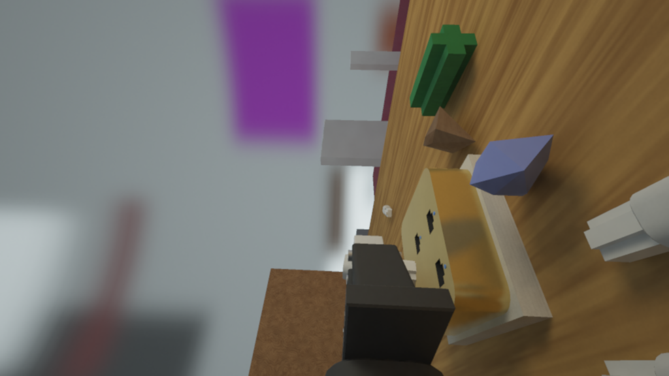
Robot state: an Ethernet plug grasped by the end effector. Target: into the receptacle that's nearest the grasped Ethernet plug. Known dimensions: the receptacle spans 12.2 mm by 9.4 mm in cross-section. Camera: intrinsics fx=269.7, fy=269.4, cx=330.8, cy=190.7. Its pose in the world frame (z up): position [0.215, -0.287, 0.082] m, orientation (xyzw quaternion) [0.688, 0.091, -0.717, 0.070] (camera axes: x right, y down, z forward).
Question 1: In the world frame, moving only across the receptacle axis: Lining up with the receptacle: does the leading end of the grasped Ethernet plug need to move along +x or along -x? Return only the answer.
+x
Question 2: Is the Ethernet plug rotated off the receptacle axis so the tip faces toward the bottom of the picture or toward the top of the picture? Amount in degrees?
4° down
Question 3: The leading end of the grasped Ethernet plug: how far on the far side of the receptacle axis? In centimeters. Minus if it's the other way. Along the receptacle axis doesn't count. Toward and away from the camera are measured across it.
+0.37
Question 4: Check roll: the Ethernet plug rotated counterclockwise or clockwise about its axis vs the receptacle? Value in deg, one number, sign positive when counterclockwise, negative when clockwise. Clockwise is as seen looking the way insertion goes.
+20
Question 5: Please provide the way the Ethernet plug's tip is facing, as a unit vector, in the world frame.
[0.15, 0.00, -0.99]
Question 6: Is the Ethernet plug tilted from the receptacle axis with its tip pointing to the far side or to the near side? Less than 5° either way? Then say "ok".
near side
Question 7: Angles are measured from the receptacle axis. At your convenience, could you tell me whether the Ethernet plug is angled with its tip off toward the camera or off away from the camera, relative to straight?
Toward
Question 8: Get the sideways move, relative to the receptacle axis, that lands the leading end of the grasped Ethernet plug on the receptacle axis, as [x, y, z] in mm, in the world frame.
[2.6, 2.9, 0.0]
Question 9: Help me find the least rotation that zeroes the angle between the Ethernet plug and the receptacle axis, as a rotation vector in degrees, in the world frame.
[0, 9, 0]
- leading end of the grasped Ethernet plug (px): (415, 274)
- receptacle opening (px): (439, 273)
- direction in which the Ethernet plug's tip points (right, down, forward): [0.98, 0.07, -0.19]
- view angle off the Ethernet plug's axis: 83°
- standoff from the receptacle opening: 1.07 cm
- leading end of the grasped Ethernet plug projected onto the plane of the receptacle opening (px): (437, 275)
